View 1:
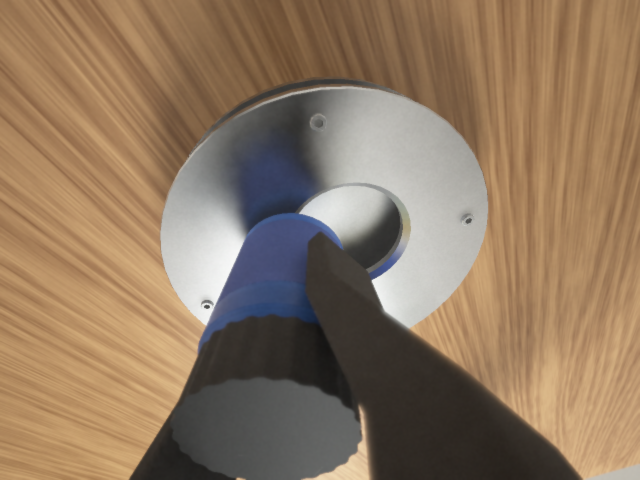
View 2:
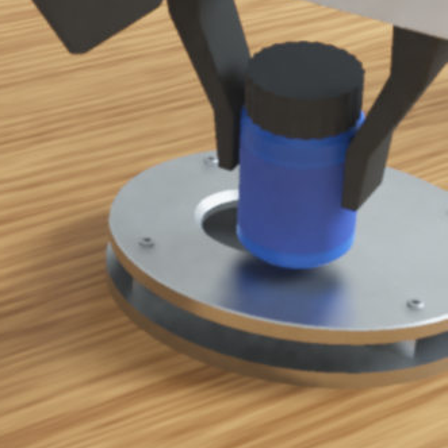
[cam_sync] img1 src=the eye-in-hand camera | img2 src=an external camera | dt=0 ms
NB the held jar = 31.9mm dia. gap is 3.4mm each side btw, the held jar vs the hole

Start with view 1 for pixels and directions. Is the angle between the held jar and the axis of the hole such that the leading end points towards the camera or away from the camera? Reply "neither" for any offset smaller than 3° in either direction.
Away

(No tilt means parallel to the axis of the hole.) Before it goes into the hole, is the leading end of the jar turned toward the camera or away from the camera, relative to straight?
away

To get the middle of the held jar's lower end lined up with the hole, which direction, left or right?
Right

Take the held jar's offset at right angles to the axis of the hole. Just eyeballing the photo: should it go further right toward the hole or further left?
It should go further right.

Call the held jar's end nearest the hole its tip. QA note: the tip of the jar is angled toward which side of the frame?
Right

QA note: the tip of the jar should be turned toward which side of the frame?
Left
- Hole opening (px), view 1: (348, 241)
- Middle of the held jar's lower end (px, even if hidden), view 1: (293, 256)
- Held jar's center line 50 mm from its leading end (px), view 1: (270, 415)
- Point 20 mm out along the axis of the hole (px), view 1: (363, 283)
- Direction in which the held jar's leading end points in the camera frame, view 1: [0.00, -0.49, 0.87]
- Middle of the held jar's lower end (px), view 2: (295, 237)
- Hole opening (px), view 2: (269, 221)
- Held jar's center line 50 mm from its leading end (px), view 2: (304, 81)
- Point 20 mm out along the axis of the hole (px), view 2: (277, 158)
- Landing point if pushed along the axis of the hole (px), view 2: (293, 252)
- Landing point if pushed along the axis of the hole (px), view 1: (292, 247)
